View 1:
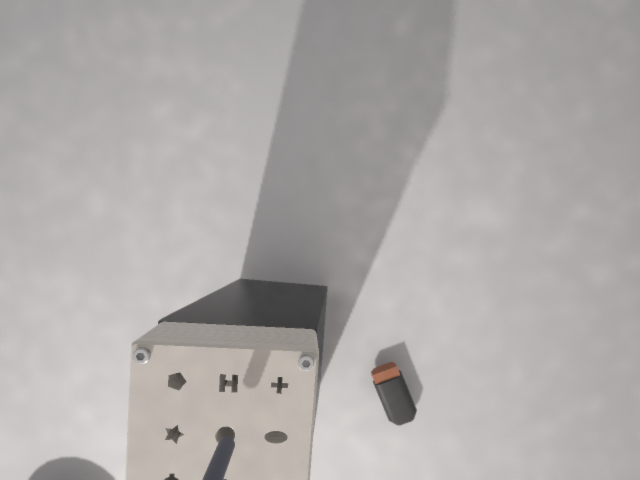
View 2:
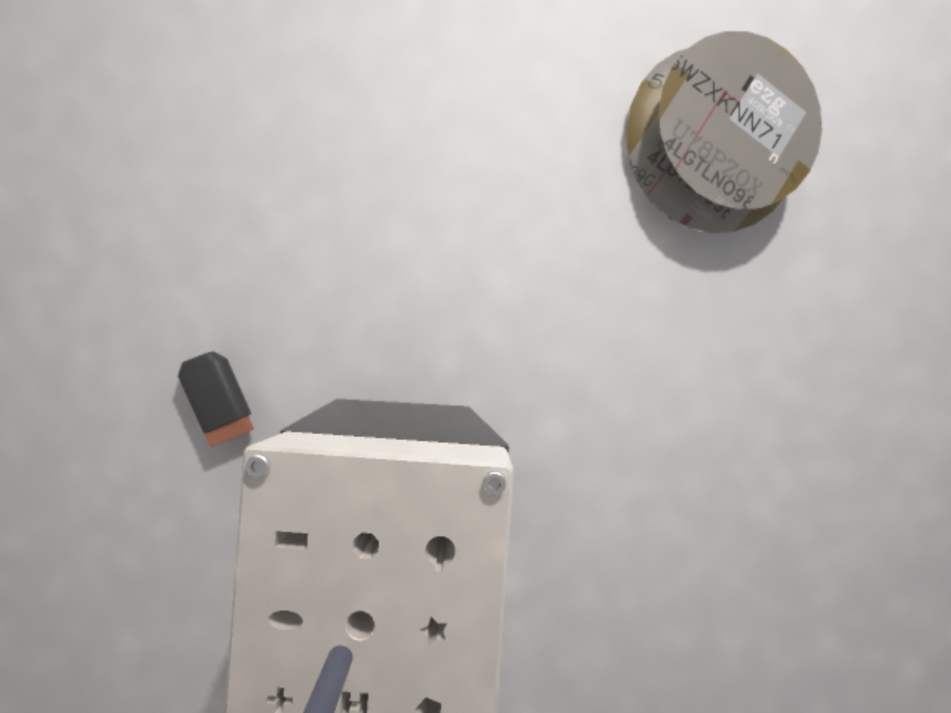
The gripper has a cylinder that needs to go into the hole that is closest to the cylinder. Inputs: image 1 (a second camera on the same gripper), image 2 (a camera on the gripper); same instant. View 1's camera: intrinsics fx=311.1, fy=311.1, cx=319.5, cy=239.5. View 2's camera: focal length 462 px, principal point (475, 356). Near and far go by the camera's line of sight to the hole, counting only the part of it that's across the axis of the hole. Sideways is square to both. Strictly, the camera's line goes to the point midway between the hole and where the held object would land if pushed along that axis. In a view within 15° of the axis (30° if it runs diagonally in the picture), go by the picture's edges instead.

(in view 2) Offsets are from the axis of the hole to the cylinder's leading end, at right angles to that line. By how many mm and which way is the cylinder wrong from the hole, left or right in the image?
1.4 mm left
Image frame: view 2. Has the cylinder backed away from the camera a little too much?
Yes
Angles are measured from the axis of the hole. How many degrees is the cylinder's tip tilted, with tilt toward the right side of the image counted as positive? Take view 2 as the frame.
-2°
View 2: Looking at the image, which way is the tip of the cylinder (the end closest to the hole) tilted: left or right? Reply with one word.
left
